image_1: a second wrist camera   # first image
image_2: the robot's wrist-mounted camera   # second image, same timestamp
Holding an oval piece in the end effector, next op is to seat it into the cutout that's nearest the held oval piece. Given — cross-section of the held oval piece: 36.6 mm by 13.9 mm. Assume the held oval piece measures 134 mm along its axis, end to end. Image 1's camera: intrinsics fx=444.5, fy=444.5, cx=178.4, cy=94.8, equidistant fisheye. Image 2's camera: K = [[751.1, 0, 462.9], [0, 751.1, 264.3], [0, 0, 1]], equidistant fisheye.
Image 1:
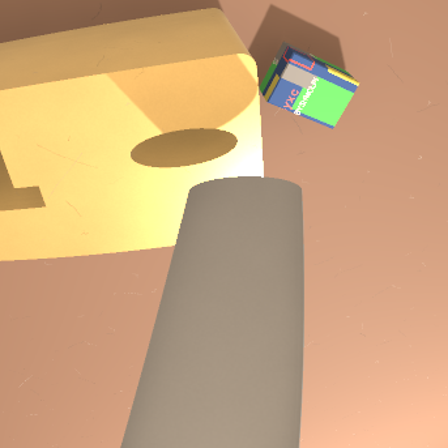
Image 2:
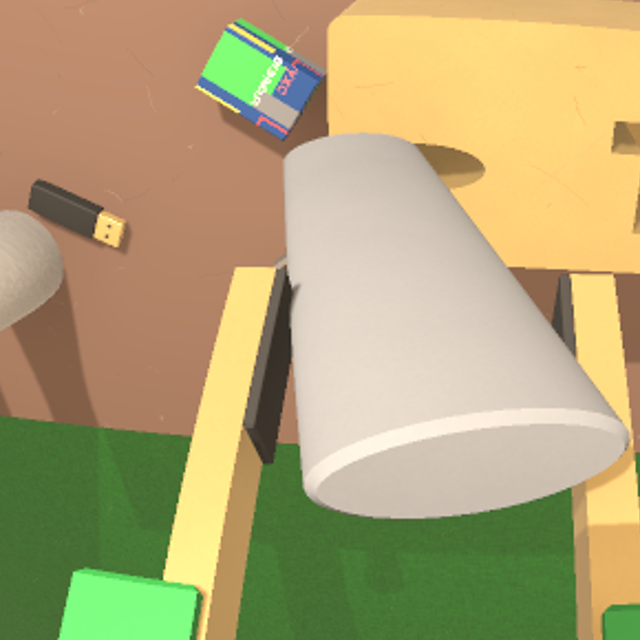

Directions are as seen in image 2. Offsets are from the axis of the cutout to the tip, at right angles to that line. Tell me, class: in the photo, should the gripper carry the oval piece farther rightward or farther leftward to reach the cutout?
It should carry it farther rightward.
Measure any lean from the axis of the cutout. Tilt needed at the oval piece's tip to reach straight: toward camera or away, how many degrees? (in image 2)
Toward, 9.7°
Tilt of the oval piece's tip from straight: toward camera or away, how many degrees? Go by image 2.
Away, 9.7°
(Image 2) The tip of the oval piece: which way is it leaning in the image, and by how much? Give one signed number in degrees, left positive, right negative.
12.2°
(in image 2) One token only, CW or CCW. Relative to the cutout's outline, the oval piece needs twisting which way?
CW
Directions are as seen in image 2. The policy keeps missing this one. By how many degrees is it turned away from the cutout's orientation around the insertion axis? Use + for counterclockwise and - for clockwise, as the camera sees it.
1.9°
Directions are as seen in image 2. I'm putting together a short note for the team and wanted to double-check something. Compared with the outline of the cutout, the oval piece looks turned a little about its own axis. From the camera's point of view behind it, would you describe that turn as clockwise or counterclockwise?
Counterclockwise
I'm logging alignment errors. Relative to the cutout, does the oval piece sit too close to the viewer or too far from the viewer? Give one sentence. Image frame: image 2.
It sits too close to the viewer.
